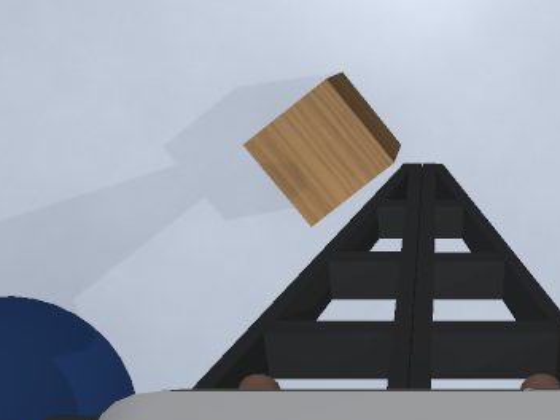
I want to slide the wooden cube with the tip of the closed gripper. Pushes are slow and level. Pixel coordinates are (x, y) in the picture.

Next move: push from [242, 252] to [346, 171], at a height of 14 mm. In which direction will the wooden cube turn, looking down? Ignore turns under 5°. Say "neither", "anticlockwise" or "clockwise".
anticlockwise

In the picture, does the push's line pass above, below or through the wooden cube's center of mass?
Below it

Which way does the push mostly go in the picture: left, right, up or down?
right
